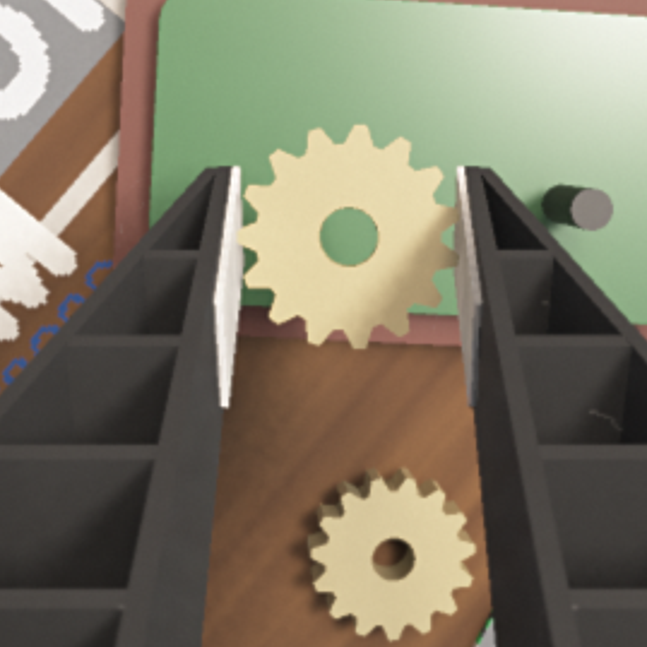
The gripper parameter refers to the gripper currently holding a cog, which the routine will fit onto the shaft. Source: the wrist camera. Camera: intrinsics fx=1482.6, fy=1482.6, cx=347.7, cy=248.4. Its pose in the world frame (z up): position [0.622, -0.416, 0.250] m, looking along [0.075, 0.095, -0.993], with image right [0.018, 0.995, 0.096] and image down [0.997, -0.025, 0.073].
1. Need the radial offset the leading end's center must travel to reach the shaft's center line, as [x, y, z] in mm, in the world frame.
[-1.1, 40.0, 0.0]

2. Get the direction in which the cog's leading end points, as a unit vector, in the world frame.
[0.06, 0.09, -0.99]

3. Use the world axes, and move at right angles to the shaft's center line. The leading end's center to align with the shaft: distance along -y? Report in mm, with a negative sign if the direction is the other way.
-40.0

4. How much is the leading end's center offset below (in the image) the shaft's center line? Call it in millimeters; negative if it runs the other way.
1.9

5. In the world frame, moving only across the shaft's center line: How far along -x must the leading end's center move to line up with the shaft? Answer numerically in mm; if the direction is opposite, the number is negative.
1.1

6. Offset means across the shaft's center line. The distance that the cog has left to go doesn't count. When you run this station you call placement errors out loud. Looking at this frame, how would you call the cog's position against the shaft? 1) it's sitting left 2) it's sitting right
1

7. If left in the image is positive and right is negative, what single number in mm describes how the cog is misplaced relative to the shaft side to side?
+40.0 mm

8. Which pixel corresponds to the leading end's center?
[348, 236]

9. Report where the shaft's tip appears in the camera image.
[592, 209]

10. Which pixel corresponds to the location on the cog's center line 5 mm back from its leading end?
[348, 236]

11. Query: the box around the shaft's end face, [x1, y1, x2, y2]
[571, 188, 613, 230]

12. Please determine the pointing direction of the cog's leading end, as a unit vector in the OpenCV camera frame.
[0.00, -0.02, 1.00]

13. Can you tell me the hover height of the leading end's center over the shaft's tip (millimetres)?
30.4

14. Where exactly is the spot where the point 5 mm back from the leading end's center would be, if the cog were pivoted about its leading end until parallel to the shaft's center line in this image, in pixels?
[352, 239]

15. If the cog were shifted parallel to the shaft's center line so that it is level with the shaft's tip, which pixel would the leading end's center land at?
[329, 223]

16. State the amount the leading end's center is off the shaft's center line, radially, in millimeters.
40.0
